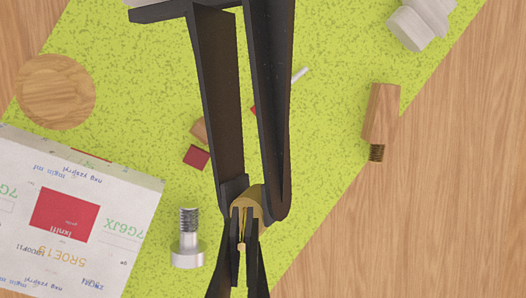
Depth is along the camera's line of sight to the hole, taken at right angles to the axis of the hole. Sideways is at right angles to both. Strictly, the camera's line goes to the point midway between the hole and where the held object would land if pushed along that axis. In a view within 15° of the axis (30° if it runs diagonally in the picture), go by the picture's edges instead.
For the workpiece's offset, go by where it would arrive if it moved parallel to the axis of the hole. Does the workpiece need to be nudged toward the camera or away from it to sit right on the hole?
Away from it
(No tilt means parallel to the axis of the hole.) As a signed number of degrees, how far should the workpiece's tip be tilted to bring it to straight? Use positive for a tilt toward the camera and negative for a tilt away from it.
+10°
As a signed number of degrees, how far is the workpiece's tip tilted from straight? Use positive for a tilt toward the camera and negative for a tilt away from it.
-10°
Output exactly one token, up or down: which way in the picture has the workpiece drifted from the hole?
up
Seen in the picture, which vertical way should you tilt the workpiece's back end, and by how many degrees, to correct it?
Up, 22°
